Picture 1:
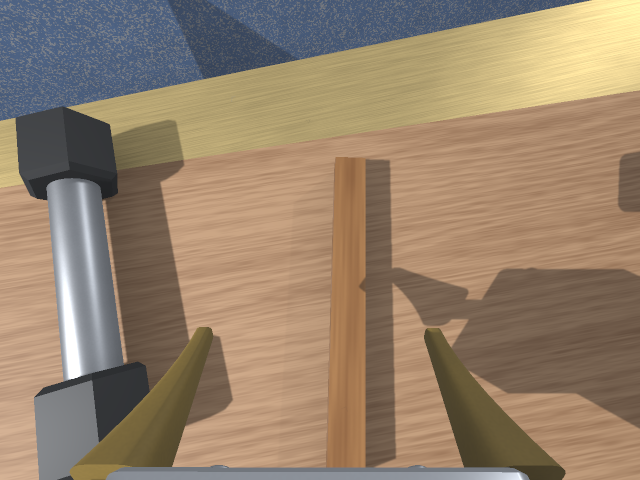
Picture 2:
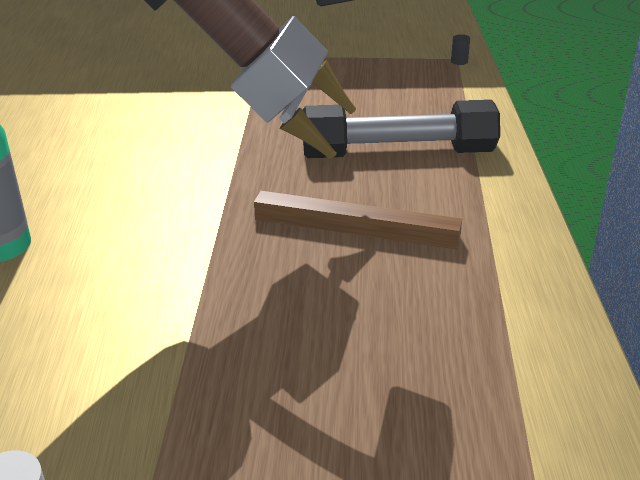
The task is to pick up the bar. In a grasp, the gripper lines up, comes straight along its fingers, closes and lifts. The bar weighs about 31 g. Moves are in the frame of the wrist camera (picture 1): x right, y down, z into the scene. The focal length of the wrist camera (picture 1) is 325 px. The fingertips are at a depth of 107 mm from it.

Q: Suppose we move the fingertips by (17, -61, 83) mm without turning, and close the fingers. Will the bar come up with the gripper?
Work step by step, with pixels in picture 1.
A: Open fingertips: (288, 188) and (407, 188)
Their height above the table: 12 mm
Way in: clear.
The fingers overlap it by 11 mm from their tips.
Width at the pads: 17 mm
Once gripped, the pads press on it head-on.
Weight: about 31 g
Center of mass: (347, 303)
The pads can hold that.
Answer: Yes
